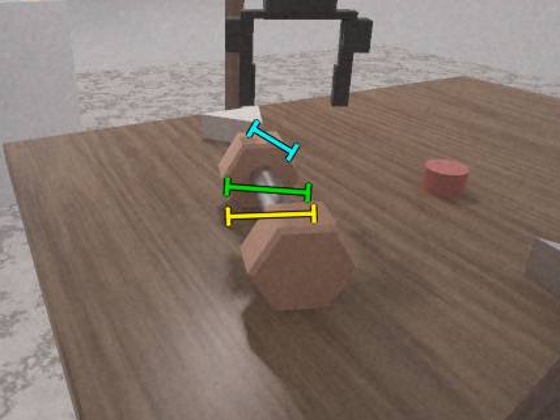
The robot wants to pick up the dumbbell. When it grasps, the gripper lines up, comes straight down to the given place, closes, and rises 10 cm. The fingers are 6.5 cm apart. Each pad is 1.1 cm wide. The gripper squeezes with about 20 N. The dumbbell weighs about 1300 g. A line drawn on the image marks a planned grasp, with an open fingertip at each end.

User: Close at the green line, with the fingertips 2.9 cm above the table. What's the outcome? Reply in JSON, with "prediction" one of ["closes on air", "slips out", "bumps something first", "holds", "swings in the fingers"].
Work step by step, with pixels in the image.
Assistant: Open fingertips: (227, 186) and (308, 192)
Way in: clear.
The fingers overlap it by 1.3 cm from their tips.
Width at the pads: 2.7 cm
Once gripped, the pads press on it about 15° from head-on.
Weight: about 1300 g
Center of mass: (275, 205), 3.0 cm horizontally from the middle of where it's gripped
That's more twist than the pads can resist.
Answer: {"prediction": "swings in the fingers"}
